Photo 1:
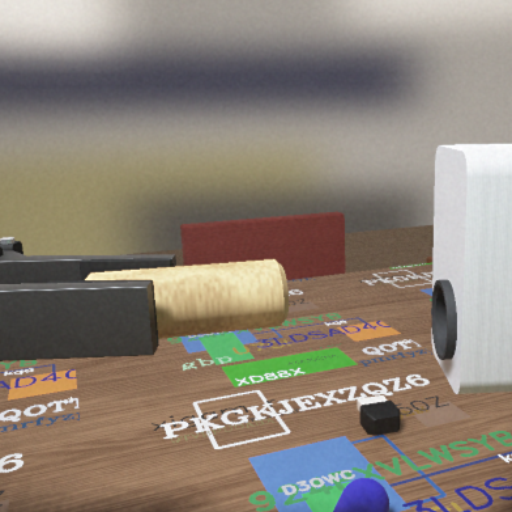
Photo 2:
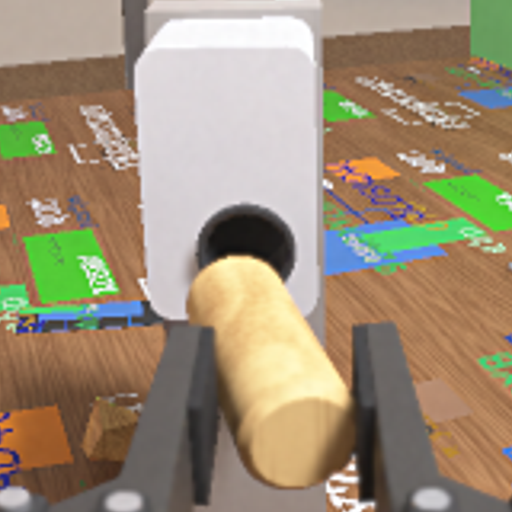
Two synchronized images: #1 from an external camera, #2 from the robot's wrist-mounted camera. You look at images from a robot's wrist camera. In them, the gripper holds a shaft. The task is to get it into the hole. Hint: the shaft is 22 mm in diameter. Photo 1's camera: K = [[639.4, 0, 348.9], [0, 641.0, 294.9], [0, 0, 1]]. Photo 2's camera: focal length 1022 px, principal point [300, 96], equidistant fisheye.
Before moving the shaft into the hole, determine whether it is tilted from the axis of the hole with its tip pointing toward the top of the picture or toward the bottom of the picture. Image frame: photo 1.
Up
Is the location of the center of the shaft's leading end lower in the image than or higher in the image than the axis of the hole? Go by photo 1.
Higher
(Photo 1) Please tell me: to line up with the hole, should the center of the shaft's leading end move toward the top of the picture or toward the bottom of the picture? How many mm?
11.0 mm down
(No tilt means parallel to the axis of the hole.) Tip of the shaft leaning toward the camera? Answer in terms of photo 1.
No
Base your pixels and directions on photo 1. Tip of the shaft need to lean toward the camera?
Yes
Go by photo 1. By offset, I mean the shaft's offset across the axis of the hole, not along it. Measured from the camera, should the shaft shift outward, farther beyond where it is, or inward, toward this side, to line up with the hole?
Outward
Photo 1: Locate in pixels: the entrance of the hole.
[438, 319]
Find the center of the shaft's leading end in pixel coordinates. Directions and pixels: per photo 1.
[282, 292]
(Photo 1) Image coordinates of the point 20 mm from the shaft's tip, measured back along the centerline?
[221, 297]
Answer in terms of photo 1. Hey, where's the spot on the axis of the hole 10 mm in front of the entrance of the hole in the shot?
[409, 320]
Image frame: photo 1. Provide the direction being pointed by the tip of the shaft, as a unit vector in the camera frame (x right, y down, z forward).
[0.95, -0.09, 0.30]
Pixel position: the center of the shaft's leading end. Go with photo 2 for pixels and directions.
[233, 299]
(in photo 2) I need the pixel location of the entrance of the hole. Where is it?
[245, 254]
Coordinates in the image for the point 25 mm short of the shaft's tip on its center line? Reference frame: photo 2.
[258, 350]
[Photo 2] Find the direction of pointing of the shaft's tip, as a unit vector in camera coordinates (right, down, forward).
[-0.25, -0.22, 0.94]
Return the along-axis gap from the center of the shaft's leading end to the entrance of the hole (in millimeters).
52.6
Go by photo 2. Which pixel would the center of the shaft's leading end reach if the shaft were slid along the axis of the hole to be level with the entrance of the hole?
[245, 214]
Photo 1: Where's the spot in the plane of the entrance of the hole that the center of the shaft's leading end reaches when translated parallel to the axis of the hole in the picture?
[439, 287]
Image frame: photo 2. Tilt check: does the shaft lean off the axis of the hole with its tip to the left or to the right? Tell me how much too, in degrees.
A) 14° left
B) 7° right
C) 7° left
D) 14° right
A
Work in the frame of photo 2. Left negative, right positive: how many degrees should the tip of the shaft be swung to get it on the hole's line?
14°
